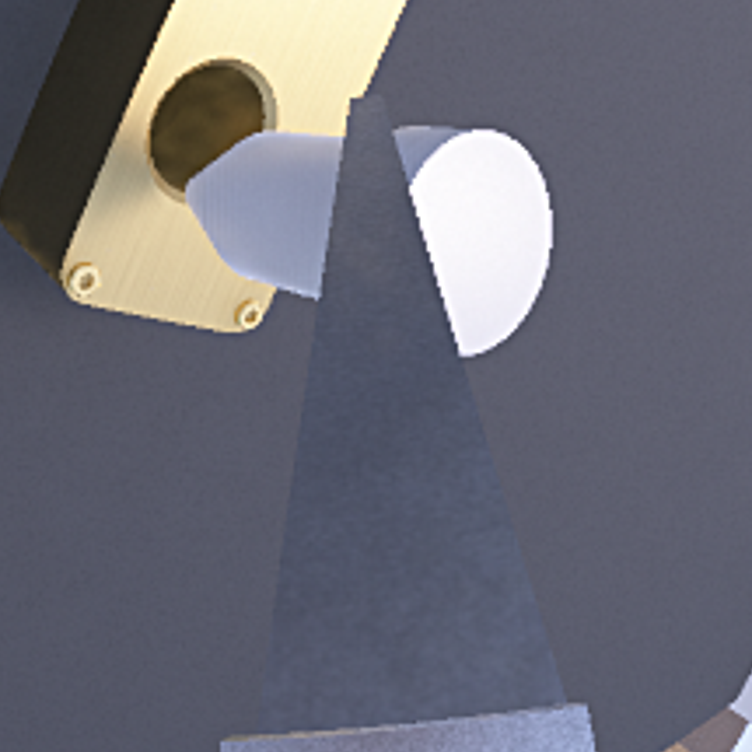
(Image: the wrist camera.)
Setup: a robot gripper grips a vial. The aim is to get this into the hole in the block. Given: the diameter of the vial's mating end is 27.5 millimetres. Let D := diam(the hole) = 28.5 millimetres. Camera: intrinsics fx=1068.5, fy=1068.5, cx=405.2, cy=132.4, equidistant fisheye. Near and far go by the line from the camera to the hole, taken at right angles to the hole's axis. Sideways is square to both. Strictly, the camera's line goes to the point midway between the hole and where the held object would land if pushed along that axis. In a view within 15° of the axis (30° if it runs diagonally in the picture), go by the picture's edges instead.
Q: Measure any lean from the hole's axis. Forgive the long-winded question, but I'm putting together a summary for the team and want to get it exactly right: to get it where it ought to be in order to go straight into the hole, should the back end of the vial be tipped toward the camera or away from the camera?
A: Away
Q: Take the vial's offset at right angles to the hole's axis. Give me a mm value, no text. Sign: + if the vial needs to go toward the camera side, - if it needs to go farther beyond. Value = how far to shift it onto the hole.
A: -1.8
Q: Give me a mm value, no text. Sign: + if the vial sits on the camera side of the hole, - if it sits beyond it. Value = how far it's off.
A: 1.8
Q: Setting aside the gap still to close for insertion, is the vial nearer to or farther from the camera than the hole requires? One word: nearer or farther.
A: nearer
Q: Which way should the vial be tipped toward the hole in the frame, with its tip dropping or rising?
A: rising
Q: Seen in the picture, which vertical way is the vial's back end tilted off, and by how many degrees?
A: Up, 13°
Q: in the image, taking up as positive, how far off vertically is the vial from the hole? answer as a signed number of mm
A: -11.8 mm
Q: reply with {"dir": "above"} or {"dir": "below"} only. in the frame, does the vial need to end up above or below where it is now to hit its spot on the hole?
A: {"dir": "above"}
